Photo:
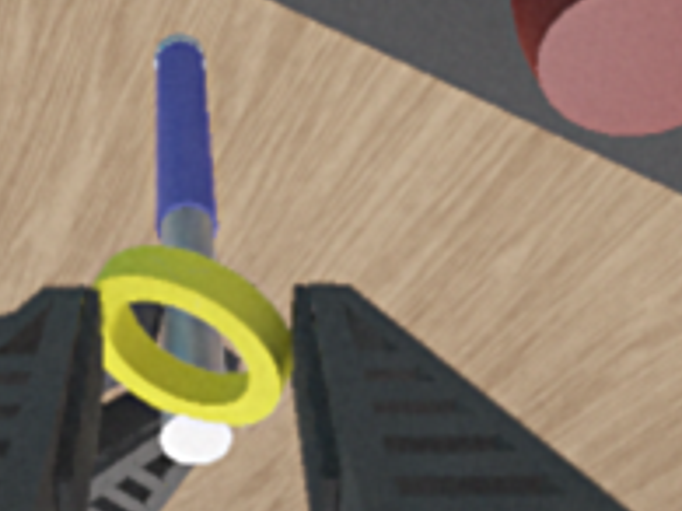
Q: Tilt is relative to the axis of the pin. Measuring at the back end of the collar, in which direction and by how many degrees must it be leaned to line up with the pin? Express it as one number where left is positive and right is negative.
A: -26°
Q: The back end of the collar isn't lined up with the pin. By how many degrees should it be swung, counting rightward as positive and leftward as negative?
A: +26°
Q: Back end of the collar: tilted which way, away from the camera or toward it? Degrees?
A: Away from the camera, 14°
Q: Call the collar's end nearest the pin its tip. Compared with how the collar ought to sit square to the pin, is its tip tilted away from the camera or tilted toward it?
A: Toward it
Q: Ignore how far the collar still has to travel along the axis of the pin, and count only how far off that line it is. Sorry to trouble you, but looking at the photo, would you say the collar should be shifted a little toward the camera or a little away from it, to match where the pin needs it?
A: away
